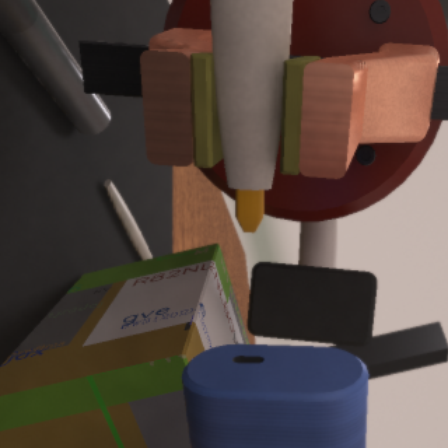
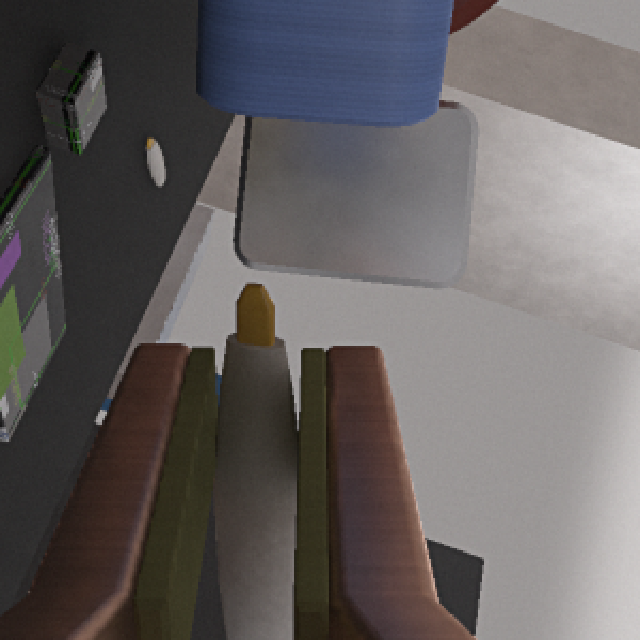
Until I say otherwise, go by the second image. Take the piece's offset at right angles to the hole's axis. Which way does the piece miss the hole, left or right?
left
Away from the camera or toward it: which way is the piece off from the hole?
toward
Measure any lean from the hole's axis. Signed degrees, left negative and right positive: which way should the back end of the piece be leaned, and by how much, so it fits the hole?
-4°
